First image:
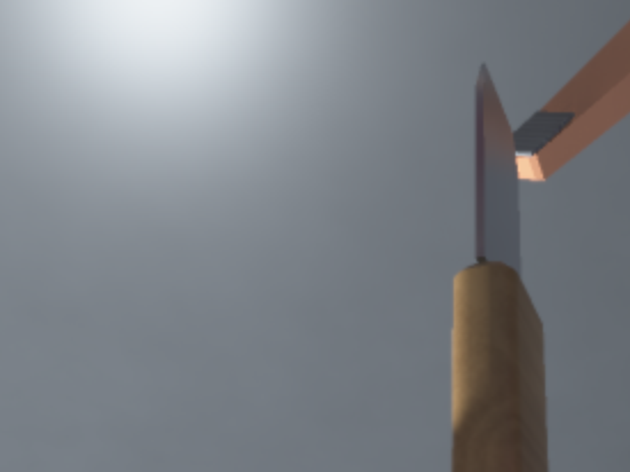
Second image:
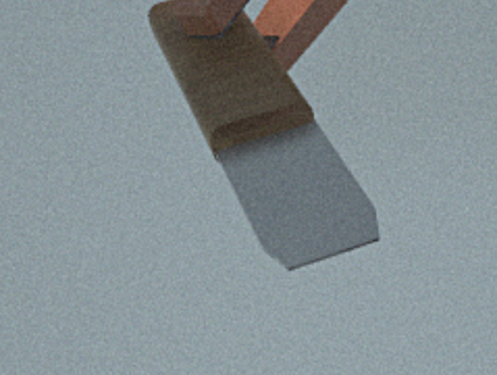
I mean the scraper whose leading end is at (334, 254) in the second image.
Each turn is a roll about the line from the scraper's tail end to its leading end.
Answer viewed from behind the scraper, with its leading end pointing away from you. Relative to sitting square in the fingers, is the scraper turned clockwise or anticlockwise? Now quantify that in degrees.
Anticlockwise, 16°

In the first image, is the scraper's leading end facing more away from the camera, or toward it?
Away
